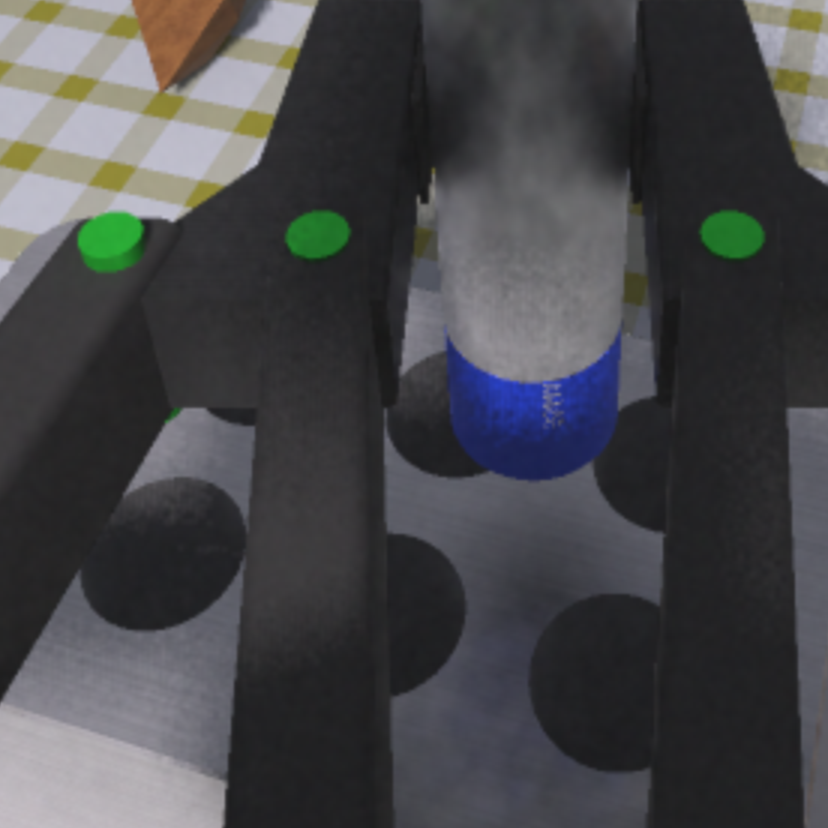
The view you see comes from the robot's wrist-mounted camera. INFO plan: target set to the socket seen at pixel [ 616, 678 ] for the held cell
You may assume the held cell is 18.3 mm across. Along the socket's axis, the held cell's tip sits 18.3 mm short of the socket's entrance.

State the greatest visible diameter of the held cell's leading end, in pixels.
167 px
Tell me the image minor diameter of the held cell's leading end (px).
142 px
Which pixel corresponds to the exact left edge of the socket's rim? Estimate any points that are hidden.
x=528, y=678
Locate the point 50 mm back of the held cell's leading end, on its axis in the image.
x=529, y=60
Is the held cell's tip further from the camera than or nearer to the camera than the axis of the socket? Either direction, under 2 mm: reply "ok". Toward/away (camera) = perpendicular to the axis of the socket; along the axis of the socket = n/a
Further
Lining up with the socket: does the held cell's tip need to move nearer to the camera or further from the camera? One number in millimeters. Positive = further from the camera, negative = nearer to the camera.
-20.5
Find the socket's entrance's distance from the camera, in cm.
16.4 cm
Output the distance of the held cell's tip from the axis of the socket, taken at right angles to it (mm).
22.3 mm
